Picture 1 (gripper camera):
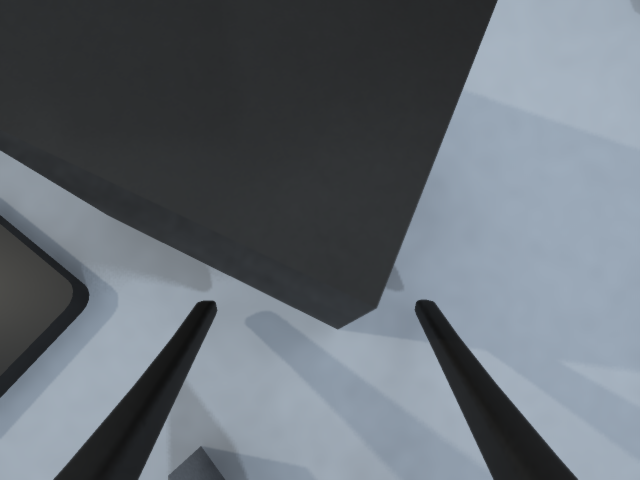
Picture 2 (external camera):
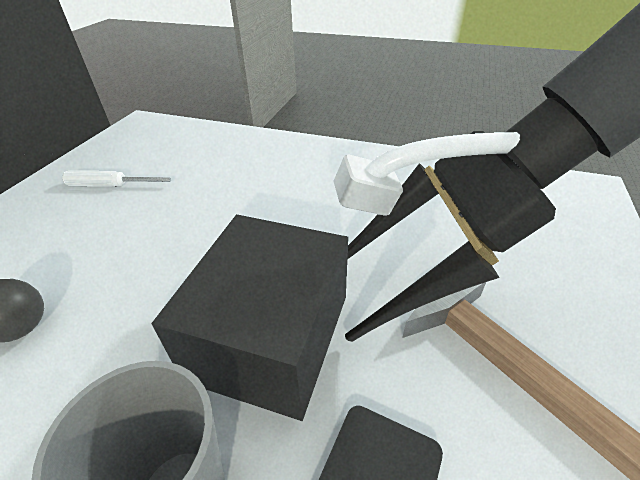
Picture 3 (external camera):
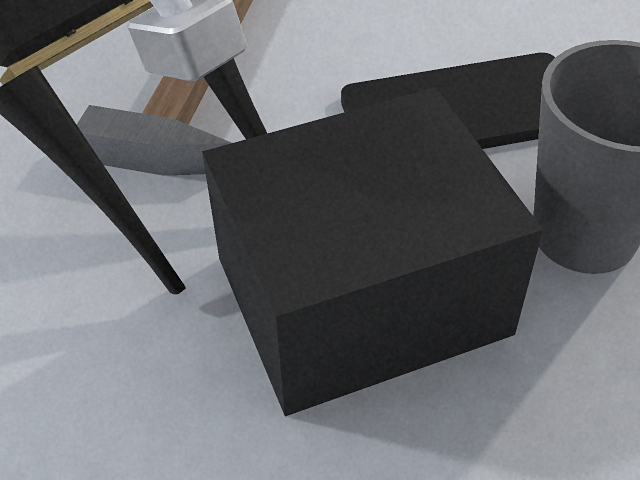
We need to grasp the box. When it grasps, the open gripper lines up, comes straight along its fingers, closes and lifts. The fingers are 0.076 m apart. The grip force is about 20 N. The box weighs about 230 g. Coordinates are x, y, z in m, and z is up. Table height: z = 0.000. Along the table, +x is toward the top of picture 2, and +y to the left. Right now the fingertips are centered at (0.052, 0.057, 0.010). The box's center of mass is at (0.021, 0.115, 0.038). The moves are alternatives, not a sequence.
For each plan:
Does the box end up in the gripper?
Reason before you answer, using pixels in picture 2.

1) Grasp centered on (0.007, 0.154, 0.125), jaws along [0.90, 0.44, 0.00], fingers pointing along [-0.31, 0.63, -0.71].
Open fingertips: (174, 204) and (199, 279)
Their height above the table: 0.125 m
Way in: clear.
Between the pads: nothing. They close 0.065 m to the side of it.
Answer: No

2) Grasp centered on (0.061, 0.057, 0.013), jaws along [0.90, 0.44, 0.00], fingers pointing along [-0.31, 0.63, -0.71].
Open fingertips: (319, 262) and (359, 319)
Their height above the table: 0.013 m
Way in: clear.
The fingers overlap it by 0.012 m from their tips.
They meet a corner or a slope.
That's too steep for friction to hold.
Answer: No
